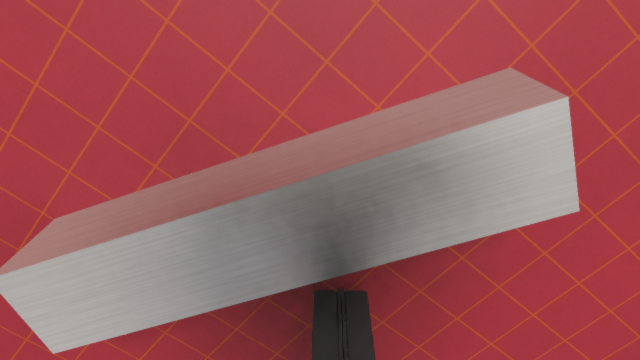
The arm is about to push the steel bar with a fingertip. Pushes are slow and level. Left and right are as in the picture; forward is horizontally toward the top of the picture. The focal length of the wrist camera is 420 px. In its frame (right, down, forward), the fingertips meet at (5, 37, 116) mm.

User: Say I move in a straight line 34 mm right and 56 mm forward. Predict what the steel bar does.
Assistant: It slides, and turns counterclockwise by about 20° (seen from above).

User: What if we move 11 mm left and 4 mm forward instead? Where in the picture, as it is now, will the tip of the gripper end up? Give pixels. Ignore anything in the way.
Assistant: (301, 300)
